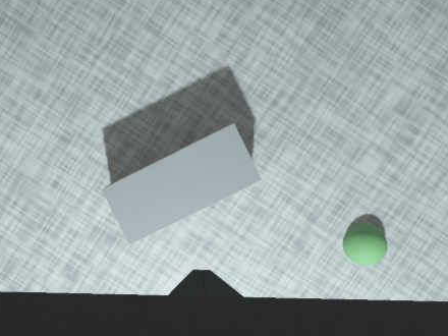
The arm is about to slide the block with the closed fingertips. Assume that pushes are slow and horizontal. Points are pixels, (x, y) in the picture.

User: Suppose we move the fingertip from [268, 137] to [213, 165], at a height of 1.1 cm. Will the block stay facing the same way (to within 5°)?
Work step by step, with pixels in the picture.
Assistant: In the picture, it goes mostly left.
The center of mass is at [180, 181].
The push's line passes through the center of mass.
Pushing left, through the center of mass, slides it with almost no turn.
Answer: Yes
